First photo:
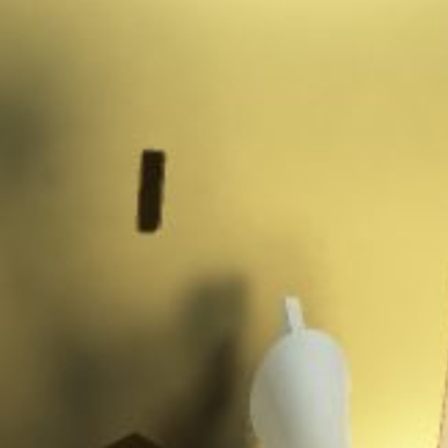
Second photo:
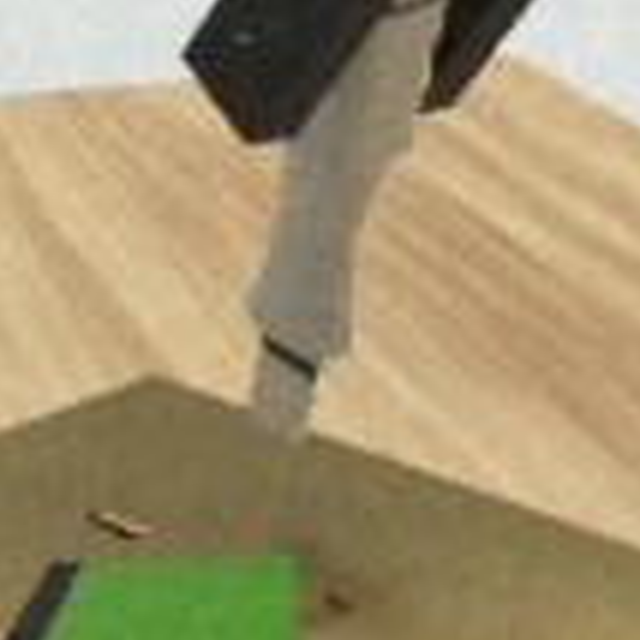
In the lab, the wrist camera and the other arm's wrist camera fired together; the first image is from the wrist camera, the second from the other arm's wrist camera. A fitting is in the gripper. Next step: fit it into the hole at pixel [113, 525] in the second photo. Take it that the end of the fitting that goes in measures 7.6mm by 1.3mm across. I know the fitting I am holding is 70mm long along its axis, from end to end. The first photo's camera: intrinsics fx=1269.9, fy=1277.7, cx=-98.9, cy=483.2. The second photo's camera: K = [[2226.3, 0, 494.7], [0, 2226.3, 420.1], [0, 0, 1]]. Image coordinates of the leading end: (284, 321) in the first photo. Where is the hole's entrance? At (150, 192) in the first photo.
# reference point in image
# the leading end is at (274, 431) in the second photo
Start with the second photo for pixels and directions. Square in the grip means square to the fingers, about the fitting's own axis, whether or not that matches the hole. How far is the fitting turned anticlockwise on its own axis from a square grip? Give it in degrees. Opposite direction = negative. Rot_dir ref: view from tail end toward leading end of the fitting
3

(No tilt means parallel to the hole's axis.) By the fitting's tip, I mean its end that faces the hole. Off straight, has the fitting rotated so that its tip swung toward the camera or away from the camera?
Away from the camera

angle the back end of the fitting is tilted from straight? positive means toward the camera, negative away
+18°

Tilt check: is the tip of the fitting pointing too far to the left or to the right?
left

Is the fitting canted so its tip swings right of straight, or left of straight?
Left

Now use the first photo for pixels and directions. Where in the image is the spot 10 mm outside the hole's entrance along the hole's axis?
(162, 195)

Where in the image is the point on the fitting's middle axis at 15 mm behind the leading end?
(299, 396)

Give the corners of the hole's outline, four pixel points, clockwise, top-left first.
(143, 151), (163, 151), (158, 232), (138, 231)

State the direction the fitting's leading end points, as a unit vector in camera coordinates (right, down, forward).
[0.15, -0.56, 0.81]

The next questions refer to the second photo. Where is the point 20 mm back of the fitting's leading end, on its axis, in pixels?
(304, 283)

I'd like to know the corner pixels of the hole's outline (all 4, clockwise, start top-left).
(80, 517), (95, 511), (147, 533), (132, 539)

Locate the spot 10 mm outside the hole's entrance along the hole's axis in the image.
(108, 441)

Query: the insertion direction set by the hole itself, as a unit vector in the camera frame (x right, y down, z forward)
[-0.01, 0.92, 0.39]

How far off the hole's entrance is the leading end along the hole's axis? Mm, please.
10.3 mm

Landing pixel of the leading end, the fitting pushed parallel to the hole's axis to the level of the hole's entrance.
(277, 517)

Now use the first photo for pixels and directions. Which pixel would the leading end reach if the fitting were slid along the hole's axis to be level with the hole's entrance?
(264, 308)

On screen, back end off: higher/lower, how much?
Lower, 19°

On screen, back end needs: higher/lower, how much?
Higher, 19°

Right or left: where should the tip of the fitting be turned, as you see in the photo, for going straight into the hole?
left
